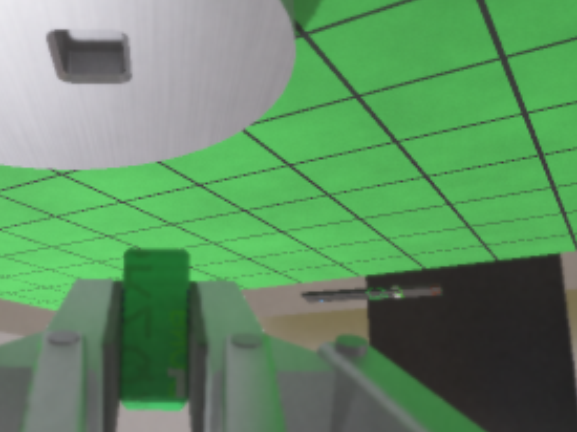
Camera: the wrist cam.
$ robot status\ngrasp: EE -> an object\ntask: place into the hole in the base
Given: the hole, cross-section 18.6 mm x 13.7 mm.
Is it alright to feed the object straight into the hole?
No. Swing the object's tail end 3.1° farther from the camera, pivoting on its tip. Move the object 14.5 mm left and 0.8 mm closer to the camera. Then guide it straight in.

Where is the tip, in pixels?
[157, 260]

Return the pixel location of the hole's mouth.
[90, 58]

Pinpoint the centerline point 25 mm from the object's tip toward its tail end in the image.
[153, 387]

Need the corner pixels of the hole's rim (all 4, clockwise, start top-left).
[51, 33], [121, 33], [125, 80], [64, 80]

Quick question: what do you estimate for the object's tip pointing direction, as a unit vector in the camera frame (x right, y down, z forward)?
[0.03, -0.96, 0.28]

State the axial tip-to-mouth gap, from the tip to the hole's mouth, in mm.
43.2 mm

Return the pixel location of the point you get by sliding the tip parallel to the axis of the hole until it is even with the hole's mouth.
[159, 63]

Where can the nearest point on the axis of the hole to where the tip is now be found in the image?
[83, 257]

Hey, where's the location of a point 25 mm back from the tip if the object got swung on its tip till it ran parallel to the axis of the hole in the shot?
[155, 388]
